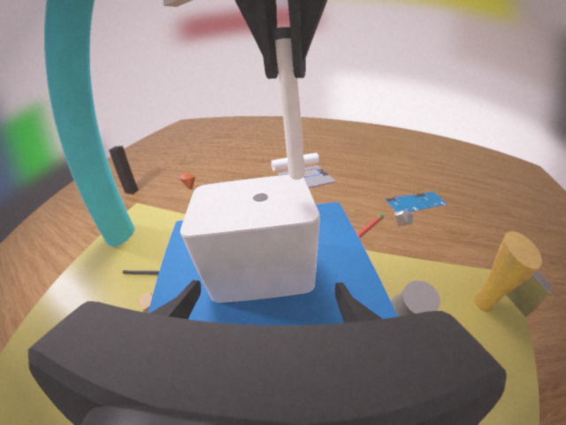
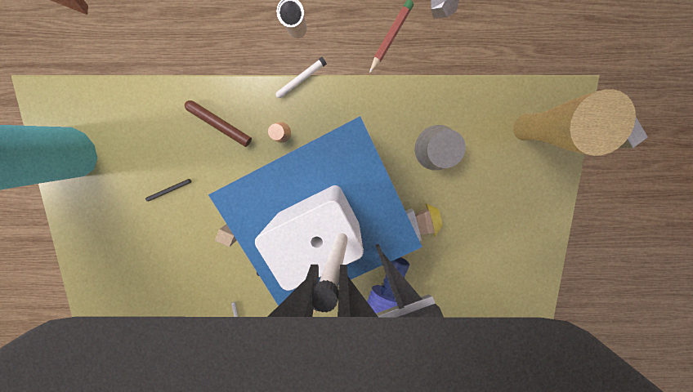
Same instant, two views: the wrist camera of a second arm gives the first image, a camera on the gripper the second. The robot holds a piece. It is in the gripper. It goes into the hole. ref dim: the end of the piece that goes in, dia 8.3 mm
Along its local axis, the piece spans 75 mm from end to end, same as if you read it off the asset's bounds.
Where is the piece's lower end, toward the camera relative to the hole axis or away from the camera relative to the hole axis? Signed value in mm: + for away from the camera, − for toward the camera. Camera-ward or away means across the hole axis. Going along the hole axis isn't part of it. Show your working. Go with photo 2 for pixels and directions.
Photo 2: leading end at (342, 237), hole at (316, 242)
Photo 1: leading end at (297, 179), hole at (260, 197)
Let g be the gap along the axis, d the offset away from photo 2's camera, and s the offset to the right in photo 2
s ≈ 17.0 mm
In photo 2 it looks -7.2 mm out along the axis: 0.42 g + 0.9 d - 0.1 s = -7.2
In photo 1 it looks 6.9 mm out along the axis: 0.85 g - 0.43 d - 0.32 s = 6.9
Solving: g = 9.2 mm, d = -10.4 mm
Final answer: -10.4
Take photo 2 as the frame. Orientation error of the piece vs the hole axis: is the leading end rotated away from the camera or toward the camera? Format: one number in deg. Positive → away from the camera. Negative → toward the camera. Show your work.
If it were straight, the piece would be seen about 23° from end-on
It's seen about 19° from end-on
Its rear end leans 23 - 19 = 4° toward the camera, so its leading end points away from the camera
Final answer: 4
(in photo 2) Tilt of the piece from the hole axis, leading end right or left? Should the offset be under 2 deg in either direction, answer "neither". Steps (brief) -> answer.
Leading end at (342, 237)
50 mm back along its center line: (332, 270)
If it were straight, that would be at (340, 278)
The difference has a component of 9.5 px left
At about 2.08 px/mm, that's 9.5 / 2.08 = 4.6 mm
Its rear end leans asin(4.6 / 50) = 5° that way, so its leading end points right
Final answer: right
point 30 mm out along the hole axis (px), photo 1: (254, 144)
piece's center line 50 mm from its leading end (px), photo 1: (288, 80)
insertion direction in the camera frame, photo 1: [0.05, 0.80, 0.60]
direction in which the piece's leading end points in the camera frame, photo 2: [0.07, -0.12, 0.99]
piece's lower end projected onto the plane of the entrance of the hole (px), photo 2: (342, 232)
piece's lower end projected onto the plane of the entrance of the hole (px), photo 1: (297, 194)
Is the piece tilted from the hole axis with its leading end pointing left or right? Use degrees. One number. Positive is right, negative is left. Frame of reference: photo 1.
2
